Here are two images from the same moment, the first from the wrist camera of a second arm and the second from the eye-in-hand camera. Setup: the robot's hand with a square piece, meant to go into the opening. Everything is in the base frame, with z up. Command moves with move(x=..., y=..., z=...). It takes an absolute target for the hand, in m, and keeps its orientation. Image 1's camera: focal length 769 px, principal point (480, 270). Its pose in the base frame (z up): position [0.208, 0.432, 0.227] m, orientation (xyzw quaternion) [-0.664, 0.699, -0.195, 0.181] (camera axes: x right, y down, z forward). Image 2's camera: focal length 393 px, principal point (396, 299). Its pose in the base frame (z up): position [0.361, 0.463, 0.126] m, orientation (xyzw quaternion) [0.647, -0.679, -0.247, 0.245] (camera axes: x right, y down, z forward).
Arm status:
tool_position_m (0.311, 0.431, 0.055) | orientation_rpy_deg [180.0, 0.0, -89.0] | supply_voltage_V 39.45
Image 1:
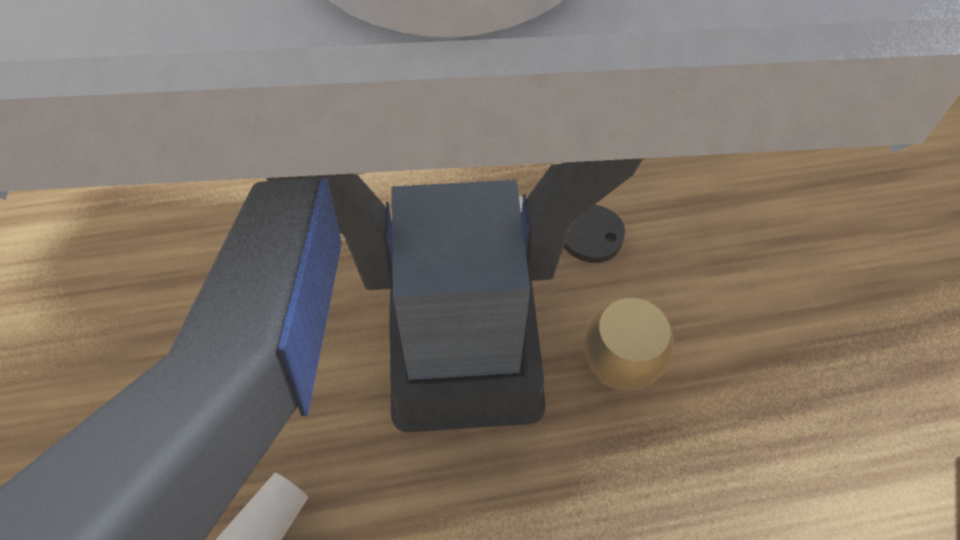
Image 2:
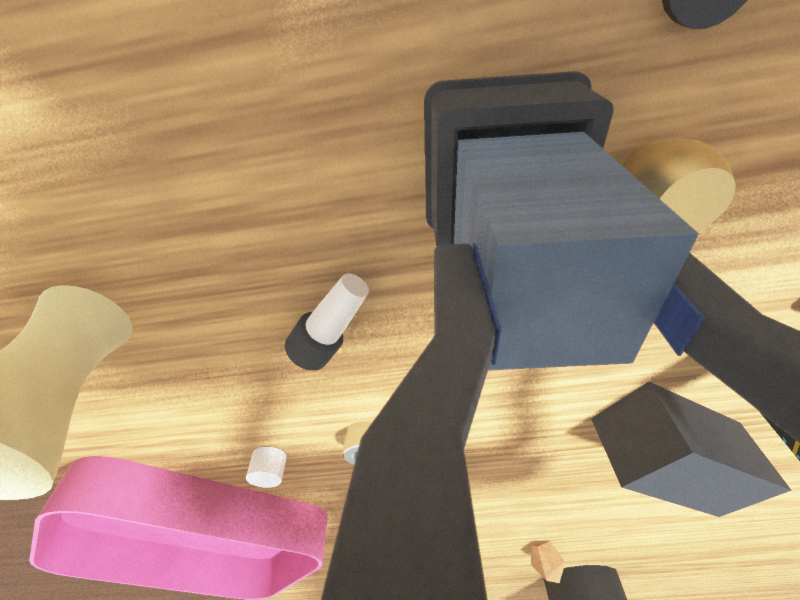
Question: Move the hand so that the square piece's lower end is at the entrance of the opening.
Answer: move(x=0.312, y=0.430, z=0.053)

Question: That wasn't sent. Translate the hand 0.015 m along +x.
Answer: move(x=0.326, y=0.431, z=0.055)
